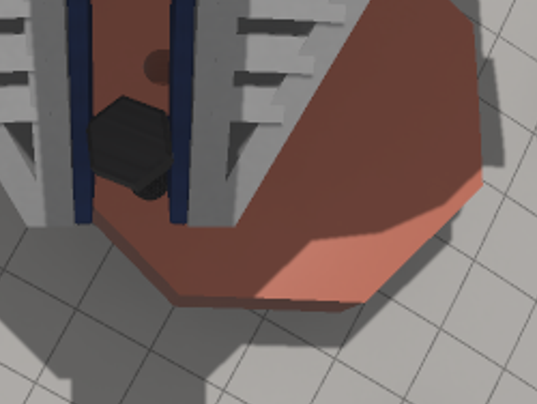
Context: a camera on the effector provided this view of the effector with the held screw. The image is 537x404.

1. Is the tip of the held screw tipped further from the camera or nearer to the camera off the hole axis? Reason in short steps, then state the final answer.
Tip at (150, 181)
10 mm back along its center line: (139, 160)
If it were straight, that would be at (152, 153)
The difference has a component of 8.3 px nearer to the camera
At about 11.18 px/mm, that's 8.3 / 11.18 = 0.7 mm
Its top leans asin(0.7 / 10) = 4° that way, so its tip points further from the camera
Answer: further
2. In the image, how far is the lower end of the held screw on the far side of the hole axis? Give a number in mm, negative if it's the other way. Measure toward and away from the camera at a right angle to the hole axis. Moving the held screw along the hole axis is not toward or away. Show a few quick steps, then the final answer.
Tip at (150, 181), hole at (163, 67)
Gap along the axis ≈ 7.8 mm
Pushed straight in, it lands at (148, 199)
Its miss has a component of 133.0 px nearer to the camera
Scale that way ≈ 8.88 px/mm
Offset = 133.0 / 8.88 = 15.0 mm
Answer: -15.0
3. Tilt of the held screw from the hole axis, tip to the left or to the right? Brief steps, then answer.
Tip at (150, 181)
10 mm back along its center line: (139, 160)
If it were straight, that would be at (152, 153)
The difference has a component of 12.6 px to the left
At about 11.76 px/mm, that's 12.6 / 11.76 = 1.1 mm
Its top leans asin(1.1 / 10) = 6° that way, so its tip points to the right
Answer: right
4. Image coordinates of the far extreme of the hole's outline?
(165, 49)
